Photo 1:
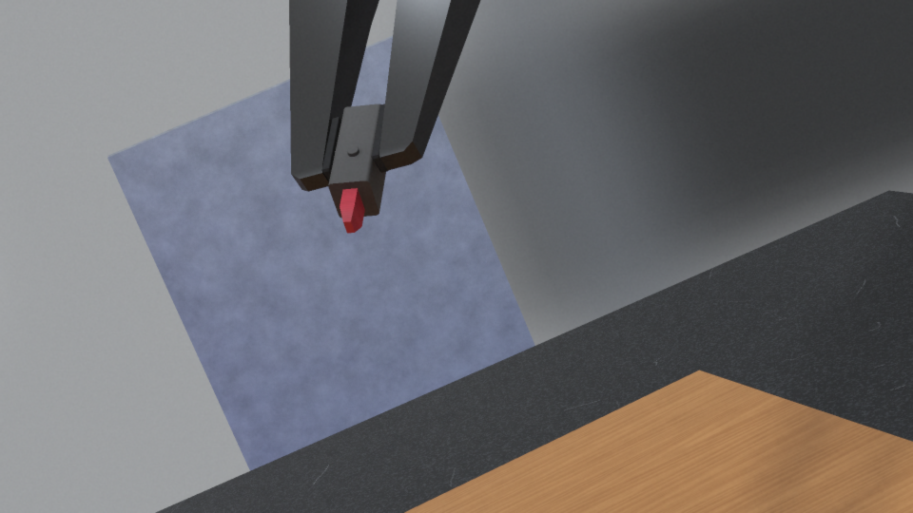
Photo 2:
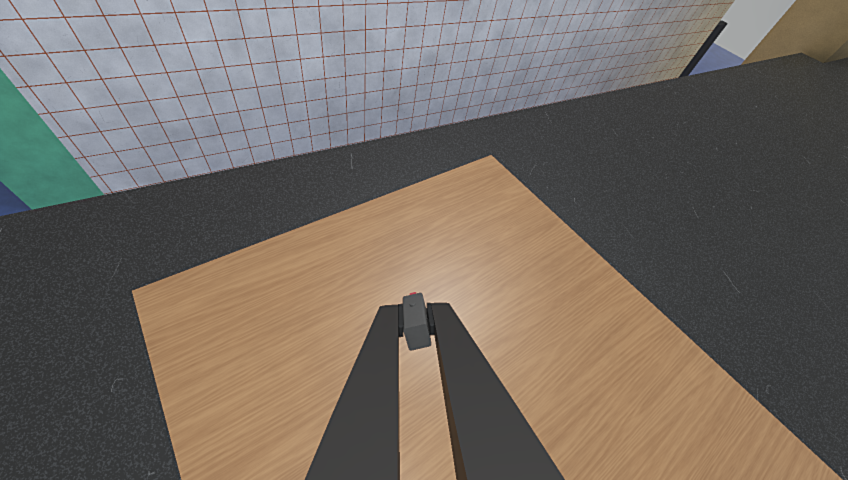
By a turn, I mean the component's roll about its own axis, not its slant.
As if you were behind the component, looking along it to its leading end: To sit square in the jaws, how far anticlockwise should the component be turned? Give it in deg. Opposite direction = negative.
-12

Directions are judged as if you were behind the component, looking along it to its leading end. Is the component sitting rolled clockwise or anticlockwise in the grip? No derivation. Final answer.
anticlockwise

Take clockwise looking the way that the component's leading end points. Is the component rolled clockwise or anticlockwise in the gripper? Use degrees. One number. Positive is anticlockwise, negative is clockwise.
12
